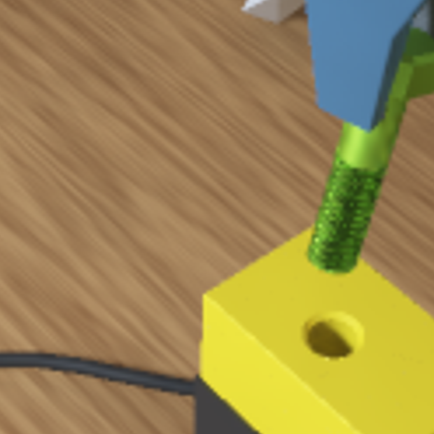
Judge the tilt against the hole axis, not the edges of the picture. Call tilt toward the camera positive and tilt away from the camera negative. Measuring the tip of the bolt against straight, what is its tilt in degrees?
+17°
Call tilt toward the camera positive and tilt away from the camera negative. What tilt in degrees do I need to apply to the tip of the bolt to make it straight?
-17°
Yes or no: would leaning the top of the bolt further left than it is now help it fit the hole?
yes
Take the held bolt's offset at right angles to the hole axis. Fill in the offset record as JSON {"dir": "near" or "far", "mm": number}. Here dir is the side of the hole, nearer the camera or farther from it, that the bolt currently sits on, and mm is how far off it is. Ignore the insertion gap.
{"dir": "near", "mm": 4.1}
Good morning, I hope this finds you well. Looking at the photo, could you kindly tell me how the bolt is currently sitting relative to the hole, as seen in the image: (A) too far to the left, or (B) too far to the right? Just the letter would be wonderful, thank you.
A
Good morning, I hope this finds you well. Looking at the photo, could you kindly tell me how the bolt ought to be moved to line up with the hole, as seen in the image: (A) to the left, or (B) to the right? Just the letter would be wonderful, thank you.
B
